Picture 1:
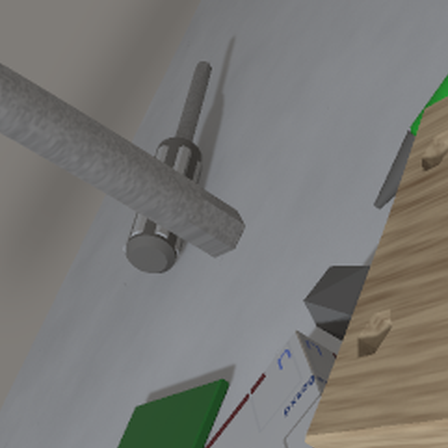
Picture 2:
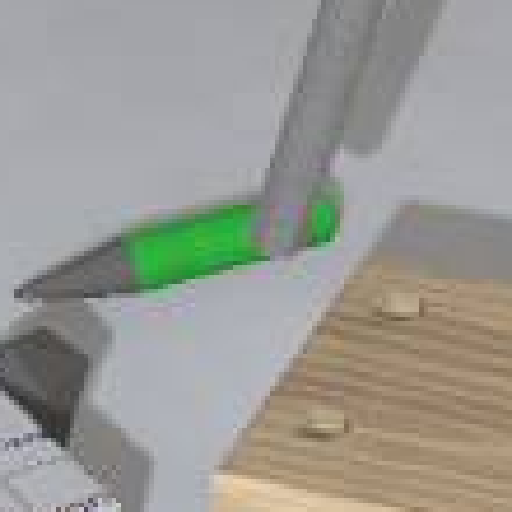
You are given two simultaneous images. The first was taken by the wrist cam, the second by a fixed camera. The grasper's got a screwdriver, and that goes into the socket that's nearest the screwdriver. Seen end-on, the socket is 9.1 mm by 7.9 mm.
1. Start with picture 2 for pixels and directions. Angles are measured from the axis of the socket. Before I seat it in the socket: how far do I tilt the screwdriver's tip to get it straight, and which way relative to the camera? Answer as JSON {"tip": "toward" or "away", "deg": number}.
{"tip": "toward", "deg": 12.8}

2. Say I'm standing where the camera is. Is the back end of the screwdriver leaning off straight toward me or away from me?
Toward

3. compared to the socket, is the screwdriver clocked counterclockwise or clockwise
counterclockwise

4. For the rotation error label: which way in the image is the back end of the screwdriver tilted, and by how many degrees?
Right, 13.0°

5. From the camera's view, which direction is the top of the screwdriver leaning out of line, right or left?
Right

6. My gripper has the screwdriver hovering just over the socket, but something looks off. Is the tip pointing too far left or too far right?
Too far left.

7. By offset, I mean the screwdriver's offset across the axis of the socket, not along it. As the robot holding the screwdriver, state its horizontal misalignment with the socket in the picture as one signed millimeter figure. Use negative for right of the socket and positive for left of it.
+6.8 mm

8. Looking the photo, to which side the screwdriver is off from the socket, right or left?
Left

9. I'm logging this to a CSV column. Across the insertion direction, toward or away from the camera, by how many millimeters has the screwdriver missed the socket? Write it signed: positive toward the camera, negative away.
-7.7

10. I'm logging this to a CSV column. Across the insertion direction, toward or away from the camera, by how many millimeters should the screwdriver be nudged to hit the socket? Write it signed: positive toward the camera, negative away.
7.7

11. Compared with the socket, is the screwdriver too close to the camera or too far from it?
Too far
